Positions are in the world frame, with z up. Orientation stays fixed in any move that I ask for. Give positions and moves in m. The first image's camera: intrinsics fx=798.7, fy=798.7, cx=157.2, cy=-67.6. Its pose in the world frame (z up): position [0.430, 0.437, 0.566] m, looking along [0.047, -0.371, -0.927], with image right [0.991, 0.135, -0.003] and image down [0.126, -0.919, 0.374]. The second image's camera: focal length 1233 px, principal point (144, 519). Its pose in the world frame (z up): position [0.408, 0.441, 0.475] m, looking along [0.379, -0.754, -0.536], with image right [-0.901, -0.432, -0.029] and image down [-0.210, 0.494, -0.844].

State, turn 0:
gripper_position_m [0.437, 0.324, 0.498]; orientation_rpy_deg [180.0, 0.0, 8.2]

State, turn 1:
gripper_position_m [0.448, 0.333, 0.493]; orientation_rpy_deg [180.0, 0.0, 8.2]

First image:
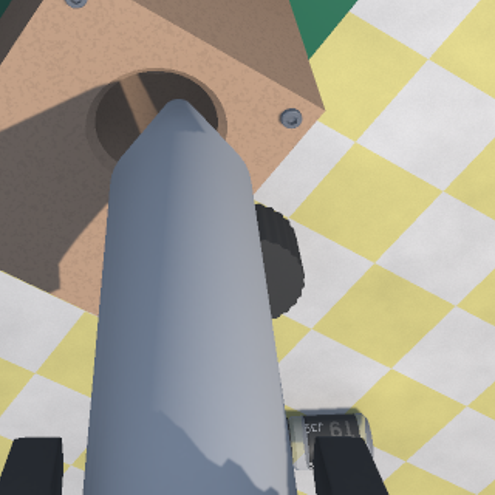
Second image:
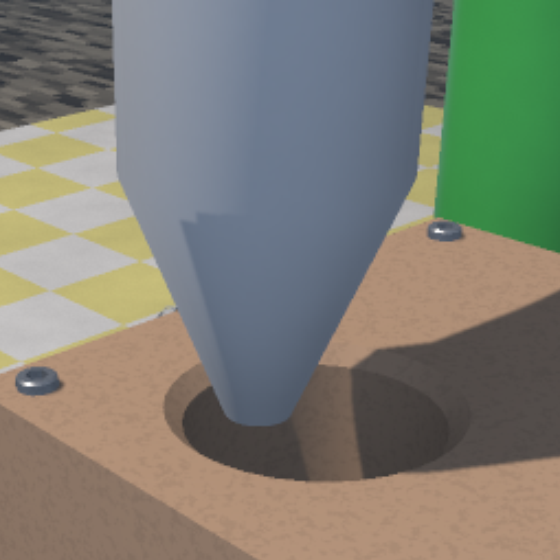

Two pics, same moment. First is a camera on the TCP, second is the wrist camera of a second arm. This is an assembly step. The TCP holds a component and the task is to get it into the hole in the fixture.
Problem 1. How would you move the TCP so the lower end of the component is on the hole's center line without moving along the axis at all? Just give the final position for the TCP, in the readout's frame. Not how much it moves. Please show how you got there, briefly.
Now at [0.448, 0.333, 0.493]
Move by [-0.004, -0.006, 0.000]
x: 0.448 - 0.004 = 0.444
y: 0.333 - 0.006 = 0.327
z: 0.493 + 0.000 = 0.493
=> [0.444, 0.327, 0.493]
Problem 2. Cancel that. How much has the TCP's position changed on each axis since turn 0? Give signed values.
[0.011, 0.009, -0.005]
